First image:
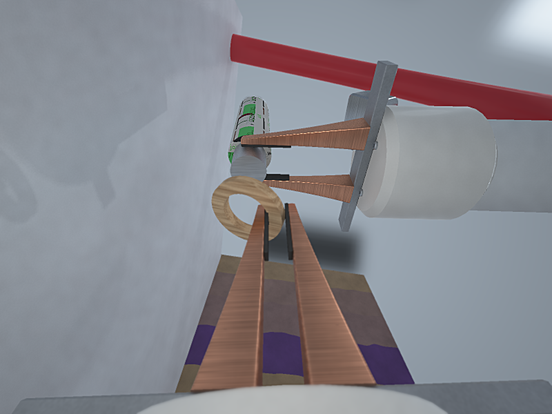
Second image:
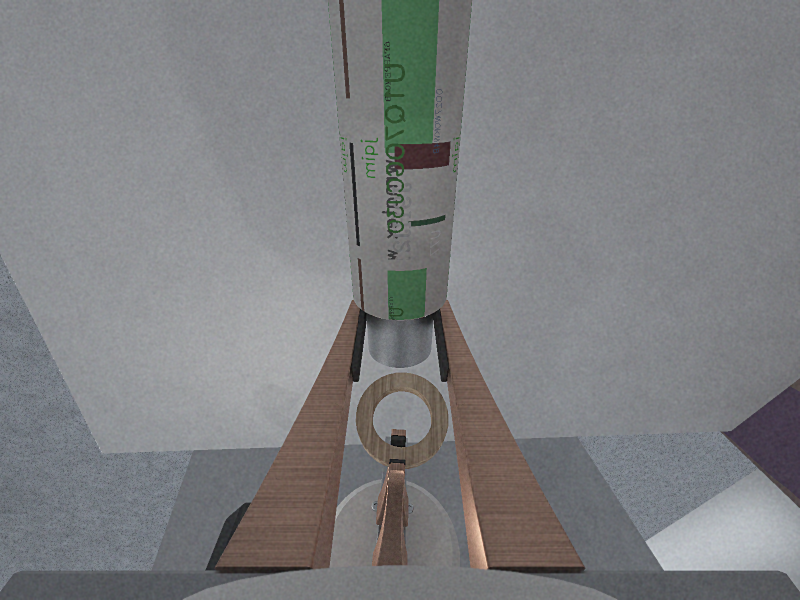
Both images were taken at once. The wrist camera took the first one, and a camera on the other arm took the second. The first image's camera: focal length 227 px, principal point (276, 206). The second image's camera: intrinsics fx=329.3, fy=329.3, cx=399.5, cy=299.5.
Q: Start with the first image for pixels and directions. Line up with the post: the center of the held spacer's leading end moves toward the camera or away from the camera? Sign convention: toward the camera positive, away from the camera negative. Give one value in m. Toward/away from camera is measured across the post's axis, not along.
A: 0.0006

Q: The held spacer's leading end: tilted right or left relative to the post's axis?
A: right

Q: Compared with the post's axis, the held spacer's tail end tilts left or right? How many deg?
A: left, 22°
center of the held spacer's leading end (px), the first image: (250, 207)
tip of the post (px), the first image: (248, 172)
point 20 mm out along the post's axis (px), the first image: (246, 190)
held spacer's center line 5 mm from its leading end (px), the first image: (246, 213)
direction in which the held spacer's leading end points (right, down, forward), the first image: [0.33, -0.59, 0.74]
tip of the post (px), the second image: (399, 346)
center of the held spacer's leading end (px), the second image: (402, 415)
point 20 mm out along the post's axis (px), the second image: (399, 386)
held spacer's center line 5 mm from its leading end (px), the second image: (402, 419)
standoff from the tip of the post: 0.0338 m
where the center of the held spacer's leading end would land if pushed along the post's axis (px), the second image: (402, 350)
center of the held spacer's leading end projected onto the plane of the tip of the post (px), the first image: (252, 173)

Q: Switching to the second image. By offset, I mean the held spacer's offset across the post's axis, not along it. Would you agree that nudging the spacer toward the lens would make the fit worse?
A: Yes

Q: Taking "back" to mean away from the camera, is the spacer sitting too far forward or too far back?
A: too far forward

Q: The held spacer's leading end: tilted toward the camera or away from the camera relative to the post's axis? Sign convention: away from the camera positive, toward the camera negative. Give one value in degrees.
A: -22

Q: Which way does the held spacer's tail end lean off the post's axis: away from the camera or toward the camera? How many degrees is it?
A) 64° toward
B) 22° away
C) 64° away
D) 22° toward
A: B
